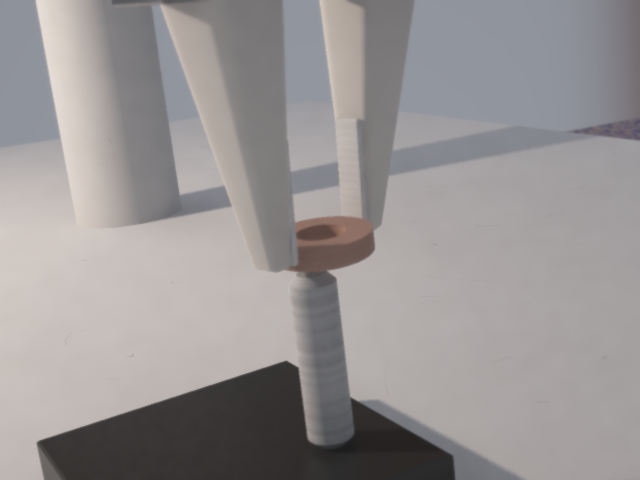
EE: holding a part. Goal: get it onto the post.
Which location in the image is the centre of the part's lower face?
(323,253)
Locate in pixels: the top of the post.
(311,273)
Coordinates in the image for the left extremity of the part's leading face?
(271,260)
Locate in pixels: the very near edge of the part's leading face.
(325,271)
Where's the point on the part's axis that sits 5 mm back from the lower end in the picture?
(320,232)
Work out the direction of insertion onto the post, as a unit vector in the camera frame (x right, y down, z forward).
[0.11, 0.96, 0.25]
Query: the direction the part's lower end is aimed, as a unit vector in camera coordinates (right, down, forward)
[0.12, 0.94, 0.31]
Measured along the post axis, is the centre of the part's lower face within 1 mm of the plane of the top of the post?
no
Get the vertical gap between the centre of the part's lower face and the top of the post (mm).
3.6 mm
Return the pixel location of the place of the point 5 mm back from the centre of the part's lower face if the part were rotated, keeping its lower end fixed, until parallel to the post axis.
(320,232)
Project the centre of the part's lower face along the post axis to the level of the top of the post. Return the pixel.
(324,269)
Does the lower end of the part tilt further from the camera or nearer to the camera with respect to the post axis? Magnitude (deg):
further, 4°
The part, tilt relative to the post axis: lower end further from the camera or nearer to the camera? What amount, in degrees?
further, 4°
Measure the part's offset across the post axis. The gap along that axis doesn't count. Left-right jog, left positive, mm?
3.1 mm
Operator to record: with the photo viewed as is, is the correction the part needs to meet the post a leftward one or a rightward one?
Leftward
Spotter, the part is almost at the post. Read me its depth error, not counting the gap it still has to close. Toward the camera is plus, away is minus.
-1.6 mm
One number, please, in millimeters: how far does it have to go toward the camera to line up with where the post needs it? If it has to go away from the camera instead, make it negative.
+1.6 mm
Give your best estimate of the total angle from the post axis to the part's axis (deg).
4°
